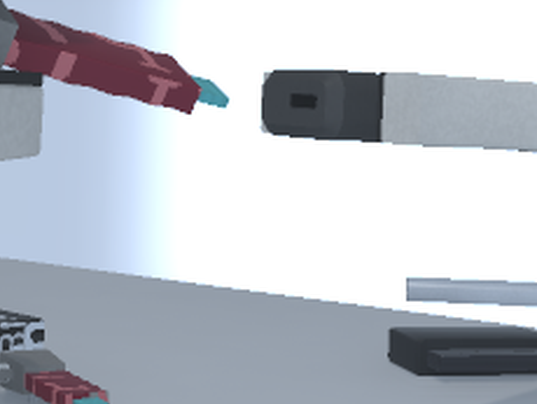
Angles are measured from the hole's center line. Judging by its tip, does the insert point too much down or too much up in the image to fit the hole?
down
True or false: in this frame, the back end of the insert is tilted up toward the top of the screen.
True
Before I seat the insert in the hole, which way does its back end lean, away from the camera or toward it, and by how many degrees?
Away from the camera, by 2 degrees.
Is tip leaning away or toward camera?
toward
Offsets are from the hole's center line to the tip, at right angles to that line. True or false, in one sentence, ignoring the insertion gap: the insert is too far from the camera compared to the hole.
False, it is not too far from the camera.
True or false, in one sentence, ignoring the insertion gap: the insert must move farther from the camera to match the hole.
True, it must move farther from the camera.
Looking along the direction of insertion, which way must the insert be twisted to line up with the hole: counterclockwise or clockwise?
counterclockwise
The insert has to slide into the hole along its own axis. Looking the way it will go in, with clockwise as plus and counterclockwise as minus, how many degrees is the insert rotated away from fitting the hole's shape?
+25°
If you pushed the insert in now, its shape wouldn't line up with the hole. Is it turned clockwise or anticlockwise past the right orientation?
It's turned clockwise past it.
